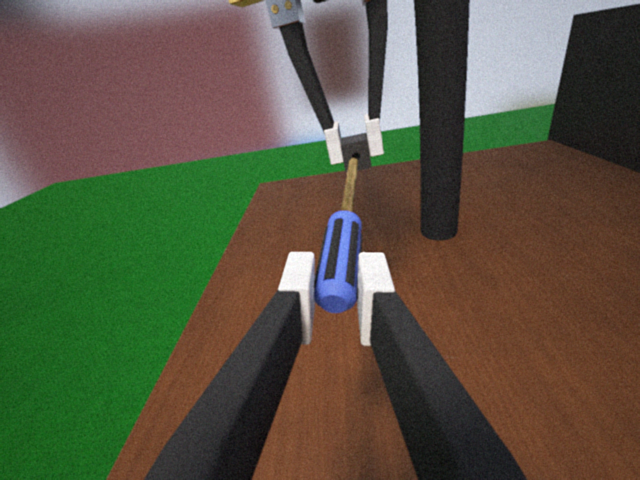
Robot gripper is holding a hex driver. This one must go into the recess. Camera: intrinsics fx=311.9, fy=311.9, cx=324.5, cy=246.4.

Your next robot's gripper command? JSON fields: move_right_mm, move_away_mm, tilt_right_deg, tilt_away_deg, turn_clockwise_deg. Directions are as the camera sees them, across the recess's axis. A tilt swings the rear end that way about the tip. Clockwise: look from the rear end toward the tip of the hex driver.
{"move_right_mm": 1.9, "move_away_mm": 1.6, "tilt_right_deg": 4, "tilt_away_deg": -8, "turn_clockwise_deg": -3}
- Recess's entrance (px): [356, 156]
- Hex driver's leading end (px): [353, 161]
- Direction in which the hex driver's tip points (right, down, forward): [0.13, -0.64, 0.76]
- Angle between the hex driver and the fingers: 15°
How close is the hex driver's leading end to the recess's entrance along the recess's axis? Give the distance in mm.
Hard to tell at this size: about 7 to 31 mm. A closer look would settle it.
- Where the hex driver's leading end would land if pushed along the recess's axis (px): [353, 154]
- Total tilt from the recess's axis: 9°
